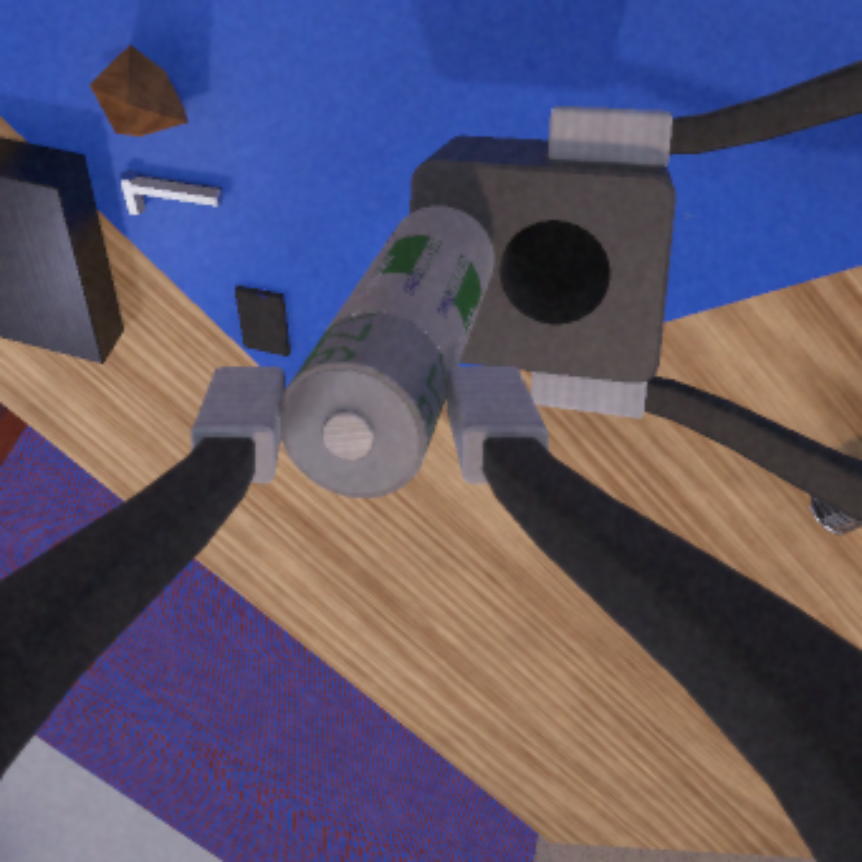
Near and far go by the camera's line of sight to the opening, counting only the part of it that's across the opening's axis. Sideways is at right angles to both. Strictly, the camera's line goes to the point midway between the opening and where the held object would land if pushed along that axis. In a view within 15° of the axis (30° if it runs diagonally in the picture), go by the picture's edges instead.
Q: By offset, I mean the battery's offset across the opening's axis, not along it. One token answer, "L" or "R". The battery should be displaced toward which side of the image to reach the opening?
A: R
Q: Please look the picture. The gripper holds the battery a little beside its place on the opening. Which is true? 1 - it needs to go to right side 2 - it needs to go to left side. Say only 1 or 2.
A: 1
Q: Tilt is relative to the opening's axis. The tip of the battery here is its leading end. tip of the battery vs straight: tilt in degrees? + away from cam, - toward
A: -6°
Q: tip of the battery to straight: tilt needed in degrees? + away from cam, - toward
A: +6°
